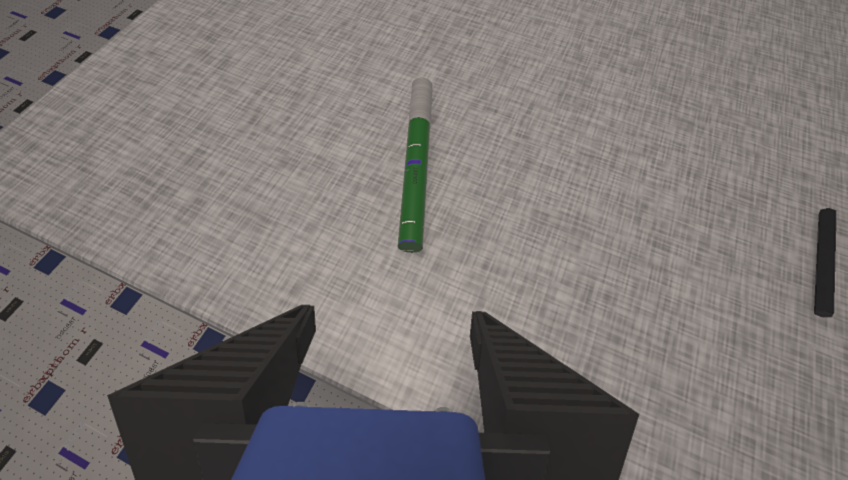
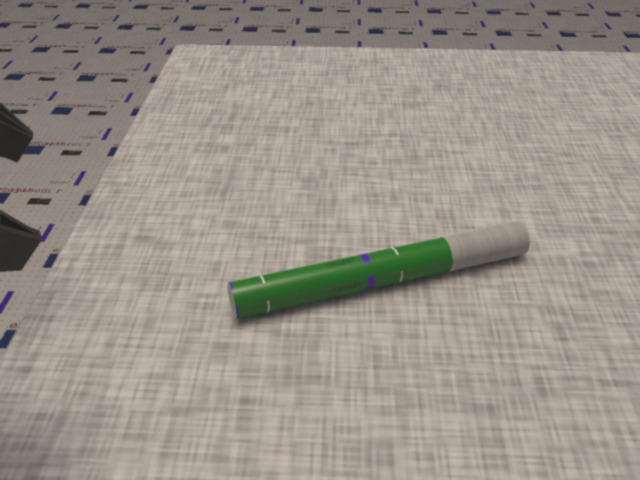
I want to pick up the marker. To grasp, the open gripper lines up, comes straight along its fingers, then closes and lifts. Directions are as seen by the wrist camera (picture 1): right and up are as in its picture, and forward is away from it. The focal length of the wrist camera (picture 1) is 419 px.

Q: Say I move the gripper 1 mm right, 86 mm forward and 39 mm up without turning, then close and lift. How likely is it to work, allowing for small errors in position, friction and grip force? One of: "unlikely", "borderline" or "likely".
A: borderline
